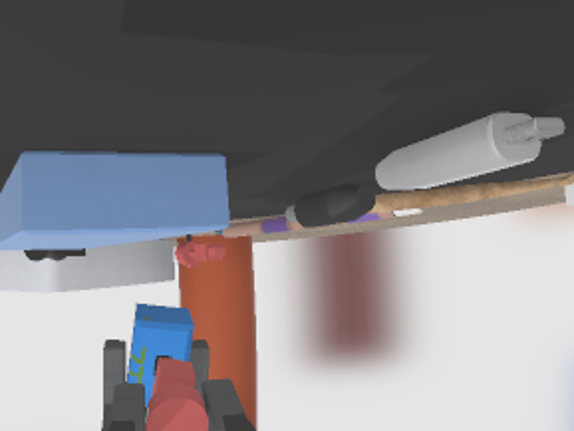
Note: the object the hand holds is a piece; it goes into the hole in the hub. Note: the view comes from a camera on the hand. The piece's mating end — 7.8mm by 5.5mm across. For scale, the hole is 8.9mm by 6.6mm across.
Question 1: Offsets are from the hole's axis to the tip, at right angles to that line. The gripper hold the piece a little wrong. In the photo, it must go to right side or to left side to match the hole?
Left side
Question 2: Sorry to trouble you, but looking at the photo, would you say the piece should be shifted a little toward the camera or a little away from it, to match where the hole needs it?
away
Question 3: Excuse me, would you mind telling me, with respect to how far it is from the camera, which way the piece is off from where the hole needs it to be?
Too near the camera
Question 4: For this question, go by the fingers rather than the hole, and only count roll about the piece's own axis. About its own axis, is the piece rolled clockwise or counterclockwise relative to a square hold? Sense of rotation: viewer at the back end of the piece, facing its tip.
clockwise
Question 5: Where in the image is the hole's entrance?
(163, 366)
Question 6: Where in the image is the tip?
(171, 369)
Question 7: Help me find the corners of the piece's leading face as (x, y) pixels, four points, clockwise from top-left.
(164, 357), (181, 359), (177, 381), (160, 378)
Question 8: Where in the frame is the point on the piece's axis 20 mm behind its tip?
(173, 393)
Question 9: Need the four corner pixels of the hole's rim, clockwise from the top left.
(156, 354), (173, 356), (170, 378), (153, 376)
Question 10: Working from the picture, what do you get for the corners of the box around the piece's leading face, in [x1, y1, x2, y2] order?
[160, 357, 181, 381]
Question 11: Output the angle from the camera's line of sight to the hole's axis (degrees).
21.4°
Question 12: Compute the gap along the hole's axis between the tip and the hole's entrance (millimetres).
24.7 mm
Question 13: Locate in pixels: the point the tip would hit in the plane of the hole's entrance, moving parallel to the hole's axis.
(167, 345)
